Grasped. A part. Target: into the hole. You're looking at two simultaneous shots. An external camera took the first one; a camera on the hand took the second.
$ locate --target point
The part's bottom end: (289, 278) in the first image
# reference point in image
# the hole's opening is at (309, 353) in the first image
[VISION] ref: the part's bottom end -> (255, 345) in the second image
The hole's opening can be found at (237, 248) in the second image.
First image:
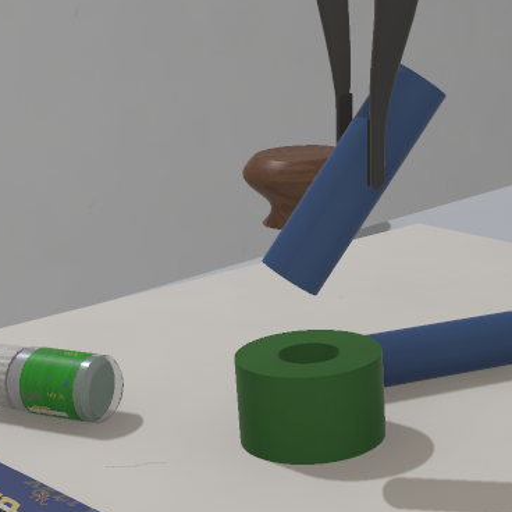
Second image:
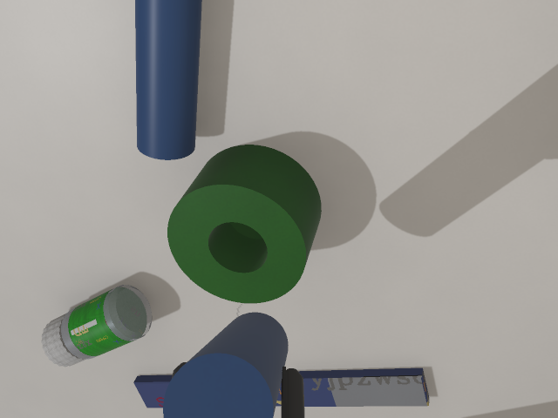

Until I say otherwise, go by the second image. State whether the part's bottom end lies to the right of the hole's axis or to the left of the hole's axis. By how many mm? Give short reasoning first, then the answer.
Leading end at (255, 345), hole at (237, 248)
Gap along the axis ≈ 28.9 mm
Pushed straight in, it lands at (278, 282)
Its miss has a component of 51.2 px to the right
Scale that way ≈ 3.14 px/mm
Offset = 51.2 / 3.14 = 16.3 mm
Answer: 16.3 mm right
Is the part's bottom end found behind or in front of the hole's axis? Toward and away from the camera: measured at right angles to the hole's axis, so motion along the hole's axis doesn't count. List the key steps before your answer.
The second image: leading end at (255, 345), hole at (237, 248)
The first image: leading end at (289, 278), hole at (309, 353)
Let g be the gap along the axis, d the offset away from the second image's camera, and s the offset to the right in the second image
s ≈ 16.3 mm
In the second image it looks 22.4 mm out along the axis: 0.64 g + 0.77 d - 0.05 s = 22.4
In the first image it looks 22.0 mm out along the axis: 0.95 g - 0.03 d - 0.32 s = 22.0
Solving: g = 28.8 mm, d = 6.2 mm
Answer: Behind
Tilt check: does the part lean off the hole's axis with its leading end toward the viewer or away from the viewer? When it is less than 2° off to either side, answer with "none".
Away
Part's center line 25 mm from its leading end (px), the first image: (336, 205)
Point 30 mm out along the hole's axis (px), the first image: (303, 258)
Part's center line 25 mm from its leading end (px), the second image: (245, 362)
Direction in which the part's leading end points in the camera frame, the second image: [0.05, 0.07, 1.00]
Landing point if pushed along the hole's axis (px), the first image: (295, 372)
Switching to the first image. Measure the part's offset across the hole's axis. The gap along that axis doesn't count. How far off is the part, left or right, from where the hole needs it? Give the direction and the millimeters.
4.6 mm left
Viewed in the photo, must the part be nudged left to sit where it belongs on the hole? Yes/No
No
